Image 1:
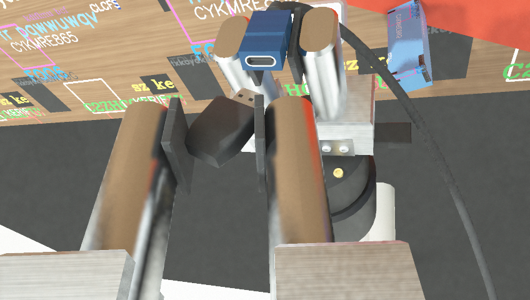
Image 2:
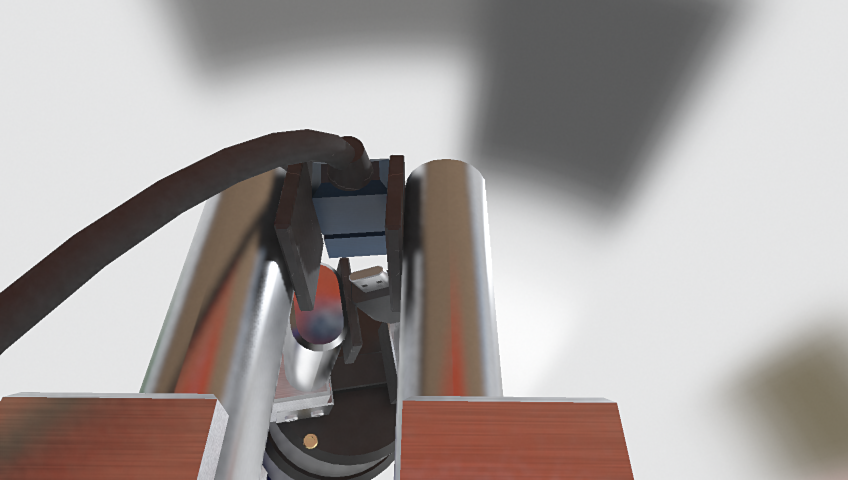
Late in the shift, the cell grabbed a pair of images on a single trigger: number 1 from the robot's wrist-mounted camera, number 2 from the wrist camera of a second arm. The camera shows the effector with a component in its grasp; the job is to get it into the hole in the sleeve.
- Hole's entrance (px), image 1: [260, 61]
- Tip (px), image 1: [252, 93]
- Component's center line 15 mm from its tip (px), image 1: [222, 128]
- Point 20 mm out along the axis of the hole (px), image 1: [245, 107]
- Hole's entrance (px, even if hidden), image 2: [361, 240]
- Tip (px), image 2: [365, 273]
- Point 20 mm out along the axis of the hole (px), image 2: [367, 280]
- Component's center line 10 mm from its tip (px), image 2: [383, 289]
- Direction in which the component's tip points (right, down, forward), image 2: [-0.35, -0.44, -0.83]
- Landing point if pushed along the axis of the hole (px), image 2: [361, 247]
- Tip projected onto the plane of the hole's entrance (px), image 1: [261, 65]
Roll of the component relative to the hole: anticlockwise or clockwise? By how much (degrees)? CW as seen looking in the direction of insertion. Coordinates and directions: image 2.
1.2° clockwise
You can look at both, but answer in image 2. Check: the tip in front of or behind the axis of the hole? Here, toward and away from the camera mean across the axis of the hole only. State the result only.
In front
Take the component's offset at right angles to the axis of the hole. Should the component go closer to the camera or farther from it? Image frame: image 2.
Farther
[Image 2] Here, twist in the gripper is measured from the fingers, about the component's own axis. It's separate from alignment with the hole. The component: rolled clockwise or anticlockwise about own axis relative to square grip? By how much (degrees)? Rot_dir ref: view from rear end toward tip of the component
8.1° anticlockwise
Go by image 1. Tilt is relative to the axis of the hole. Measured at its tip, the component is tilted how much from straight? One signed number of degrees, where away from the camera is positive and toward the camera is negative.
-10.0°
